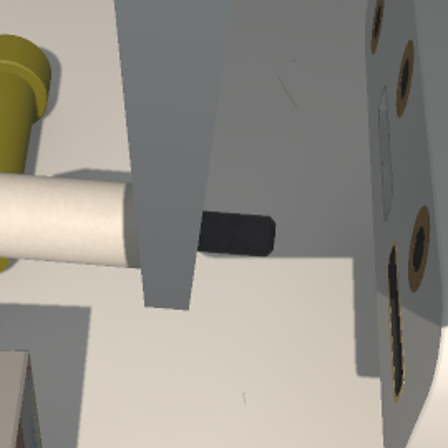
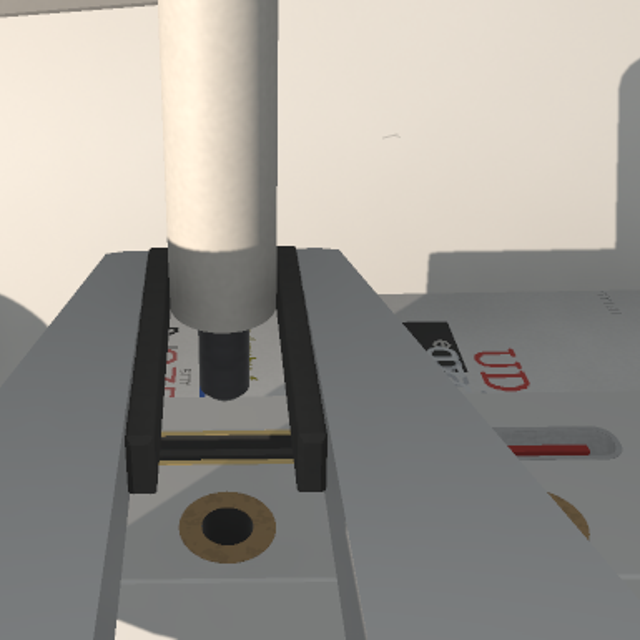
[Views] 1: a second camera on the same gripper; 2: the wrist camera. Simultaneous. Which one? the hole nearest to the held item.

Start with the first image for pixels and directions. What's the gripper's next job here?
It's lined up and straight, so slide it straight in.
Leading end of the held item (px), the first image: [274, 237]
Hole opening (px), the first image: [418, 249]
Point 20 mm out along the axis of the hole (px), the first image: [268, 237]
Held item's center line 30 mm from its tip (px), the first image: [53, 219]
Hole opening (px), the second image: [227, 526]
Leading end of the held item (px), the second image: [224, 390]
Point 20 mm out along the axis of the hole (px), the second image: [224, 384]
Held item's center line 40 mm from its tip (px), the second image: [218, 39]
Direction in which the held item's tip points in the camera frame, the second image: [0.02, 0.93, 0.37]
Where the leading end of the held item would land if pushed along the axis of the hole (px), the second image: [227, 526]
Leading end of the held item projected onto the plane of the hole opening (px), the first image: [419, 248]
